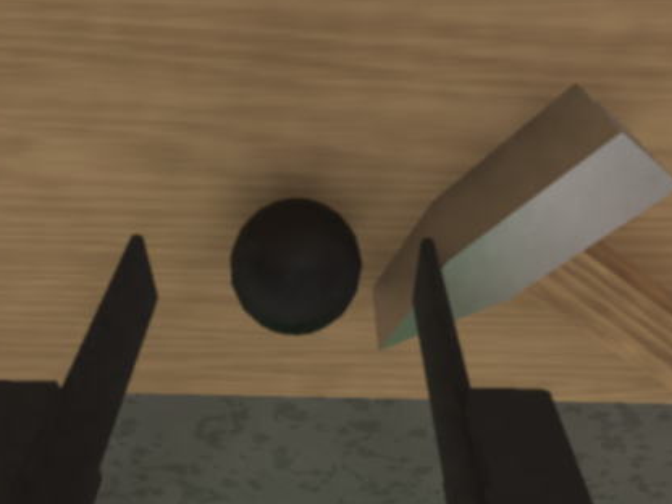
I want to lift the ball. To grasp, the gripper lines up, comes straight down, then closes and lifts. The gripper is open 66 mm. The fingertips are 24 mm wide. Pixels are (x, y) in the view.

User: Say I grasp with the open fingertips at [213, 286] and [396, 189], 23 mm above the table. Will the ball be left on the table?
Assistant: No.
